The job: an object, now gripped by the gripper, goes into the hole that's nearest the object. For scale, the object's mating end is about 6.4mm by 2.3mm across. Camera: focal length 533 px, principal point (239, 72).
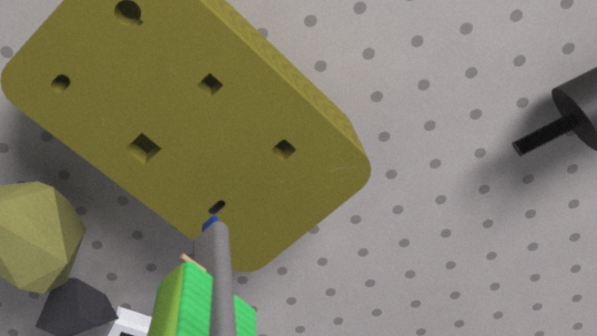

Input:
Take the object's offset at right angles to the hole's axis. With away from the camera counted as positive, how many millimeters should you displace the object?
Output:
3.0 mm
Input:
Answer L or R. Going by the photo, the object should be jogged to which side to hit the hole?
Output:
R
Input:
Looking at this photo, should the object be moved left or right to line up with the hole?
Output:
It should be moved right.
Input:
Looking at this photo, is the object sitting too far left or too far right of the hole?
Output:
It's sitting too far left.
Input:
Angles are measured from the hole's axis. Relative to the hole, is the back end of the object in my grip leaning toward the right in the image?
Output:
Yes
